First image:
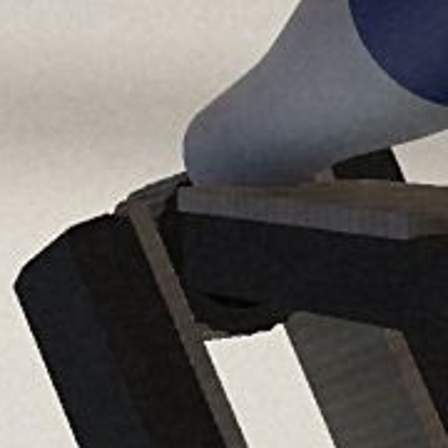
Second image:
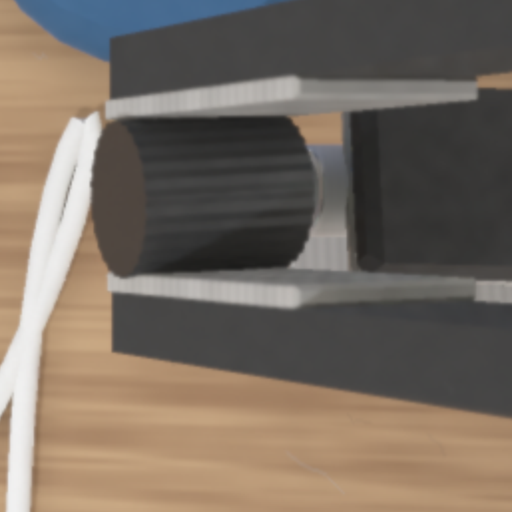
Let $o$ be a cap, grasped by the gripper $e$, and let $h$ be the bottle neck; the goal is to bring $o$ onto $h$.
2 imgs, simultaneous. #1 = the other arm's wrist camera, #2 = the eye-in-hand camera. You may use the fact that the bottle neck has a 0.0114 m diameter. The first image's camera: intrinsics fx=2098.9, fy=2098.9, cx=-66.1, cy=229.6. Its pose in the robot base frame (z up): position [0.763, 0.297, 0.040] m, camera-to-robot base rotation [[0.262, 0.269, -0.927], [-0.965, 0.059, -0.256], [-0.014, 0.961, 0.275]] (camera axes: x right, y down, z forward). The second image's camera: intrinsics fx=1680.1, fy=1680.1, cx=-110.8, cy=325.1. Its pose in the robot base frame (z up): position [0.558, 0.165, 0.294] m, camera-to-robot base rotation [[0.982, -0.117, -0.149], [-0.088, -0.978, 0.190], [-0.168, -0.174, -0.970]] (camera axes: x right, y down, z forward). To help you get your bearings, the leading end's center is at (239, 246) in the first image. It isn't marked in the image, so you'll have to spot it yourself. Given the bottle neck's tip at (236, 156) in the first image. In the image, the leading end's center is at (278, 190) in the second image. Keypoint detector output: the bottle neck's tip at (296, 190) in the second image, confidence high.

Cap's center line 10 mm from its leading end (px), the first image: (205, 254)
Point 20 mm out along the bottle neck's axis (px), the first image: (167, 206)
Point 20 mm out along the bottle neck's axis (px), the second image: (151, 188)
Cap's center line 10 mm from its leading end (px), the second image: (198, 195)
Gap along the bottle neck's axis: 7.6 mm
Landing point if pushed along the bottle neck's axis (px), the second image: (334, 190)
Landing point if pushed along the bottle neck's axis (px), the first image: (269, 228)
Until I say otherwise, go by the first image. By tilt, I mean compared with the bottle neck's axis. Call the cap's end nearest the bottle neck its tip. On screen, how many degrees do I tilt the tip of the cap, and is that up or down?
8°, up
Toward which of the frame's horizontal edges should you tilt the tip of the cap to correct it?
Toward the top edge
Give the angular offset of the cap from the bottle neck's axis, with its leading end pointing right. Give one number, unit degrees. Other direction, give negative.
-1
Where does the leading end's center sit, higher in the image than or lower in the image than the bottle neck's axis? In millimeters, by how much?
7.1 mm lower
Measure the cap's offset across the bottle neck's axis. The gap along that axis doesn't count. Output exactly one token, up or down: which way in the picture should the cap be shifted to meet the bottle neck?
up
